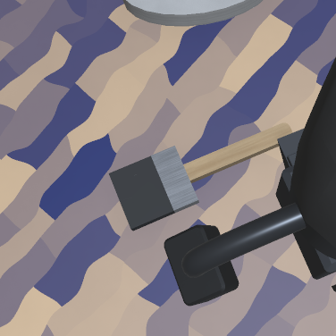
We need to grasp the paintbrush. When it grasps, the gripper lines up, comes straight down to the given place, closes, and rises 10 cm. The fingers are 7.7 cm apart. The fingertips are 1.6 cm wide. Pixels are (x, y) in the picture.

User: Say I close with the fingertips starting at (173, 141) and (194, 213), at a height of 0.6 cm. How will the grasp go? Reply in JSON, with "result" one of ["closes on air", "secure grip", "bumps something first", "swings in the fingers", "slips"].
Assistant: {"result": "secure grip"}
